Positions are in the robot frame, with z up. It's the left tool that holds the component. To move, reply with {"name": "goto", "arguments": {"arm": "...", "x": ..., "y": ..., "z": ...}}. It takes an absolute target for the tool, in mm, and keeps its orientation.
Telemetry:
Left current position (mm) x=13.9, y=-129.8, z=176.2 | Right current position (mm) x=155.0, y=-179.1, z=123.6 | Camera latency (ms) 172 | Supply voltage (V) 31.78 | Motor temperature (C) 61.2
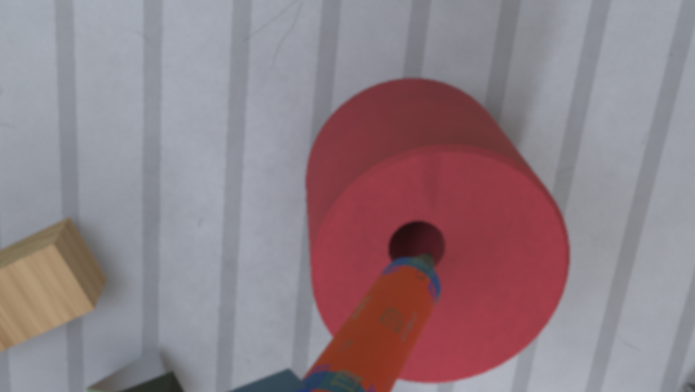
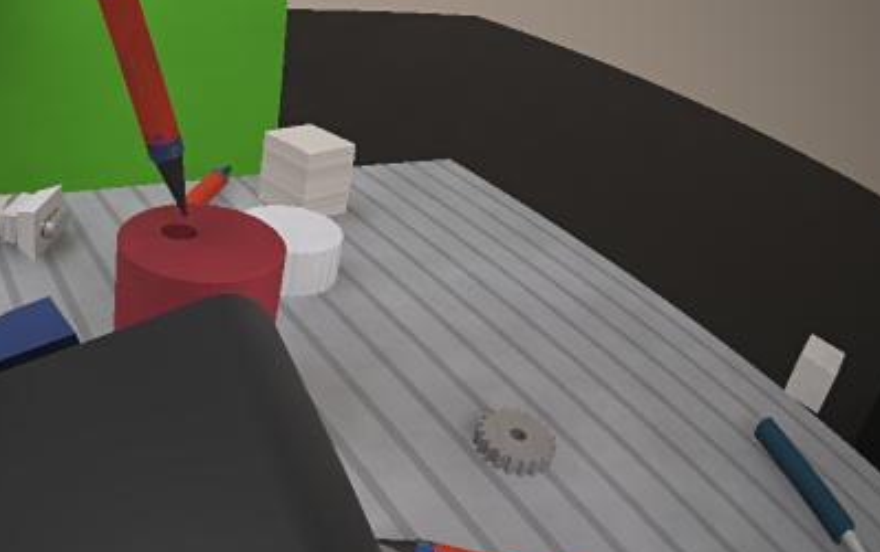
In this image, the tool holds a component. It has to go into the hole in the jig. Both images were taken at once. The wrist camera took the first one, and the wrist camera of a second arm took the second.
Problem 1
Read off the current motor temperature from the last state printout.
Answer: 61.2 C
